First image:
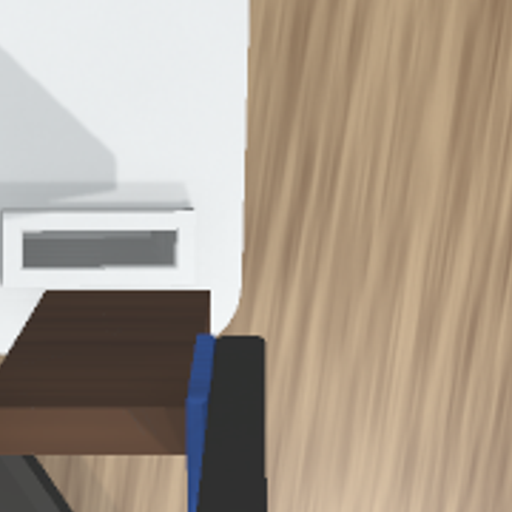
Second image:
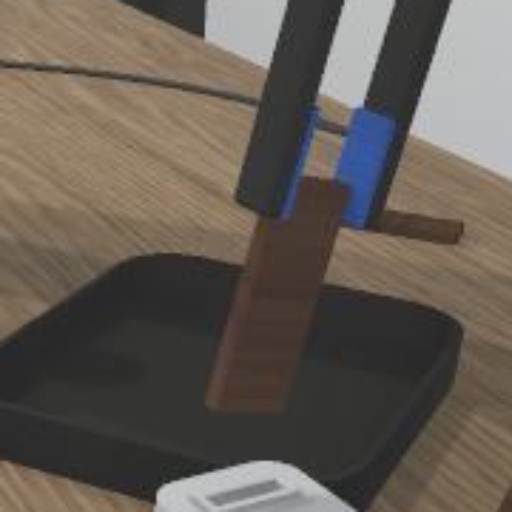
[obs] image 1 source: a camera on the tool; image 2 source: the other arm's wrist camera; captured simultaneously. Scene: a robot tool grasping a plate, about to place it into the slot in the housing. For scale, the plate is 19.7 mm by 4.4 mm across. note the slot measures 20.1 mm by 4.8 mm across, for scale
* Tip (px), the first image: (128, 307)
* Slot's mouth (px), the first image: (100, 249)
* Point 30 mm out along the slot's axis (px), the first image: (133, 297)
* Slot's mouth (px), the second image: (246, 491)
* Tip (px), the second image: (243, 408)
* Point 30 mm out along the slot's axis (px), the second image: (260, 373)
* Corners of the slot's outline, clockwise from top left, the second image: (205, 496), (275, 478), (287, 487), (216, 505)
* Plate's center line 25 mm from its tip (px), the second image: (275, 303)
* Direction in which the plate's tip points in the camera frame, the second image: [-0.24, 0.88, 0.41]
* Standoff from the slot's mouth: 20.1 mm
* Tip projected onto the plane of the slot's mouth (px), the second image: (235, 486)
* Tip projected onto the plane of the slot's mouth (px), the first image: (106, 274)
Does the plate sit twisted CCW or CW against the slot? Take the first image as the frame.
It sits twisted 2° CCW.
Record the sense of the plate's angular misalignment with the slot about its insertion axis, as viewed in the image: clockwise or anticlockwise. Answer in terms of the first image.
anticlockwise
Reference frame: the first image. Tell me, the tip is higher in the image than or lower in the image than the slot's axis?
Lower
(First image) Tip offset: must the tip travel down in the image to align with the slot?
No
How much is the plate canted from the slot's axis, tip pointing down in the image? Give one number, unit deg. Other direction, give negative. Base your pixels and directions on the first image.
0
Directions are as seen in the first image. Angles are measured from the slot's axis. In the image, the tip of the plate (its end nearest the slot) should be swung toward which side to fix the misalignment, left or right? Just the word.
left
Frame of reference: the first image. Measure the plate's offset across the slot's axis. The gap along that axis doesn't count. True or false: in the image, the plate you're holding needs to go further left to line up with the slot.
True
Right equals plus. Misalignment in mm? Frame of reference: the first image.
0.8 mm
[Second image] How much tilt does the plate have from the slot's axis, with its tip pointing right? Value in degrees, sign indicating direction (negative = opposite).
-10
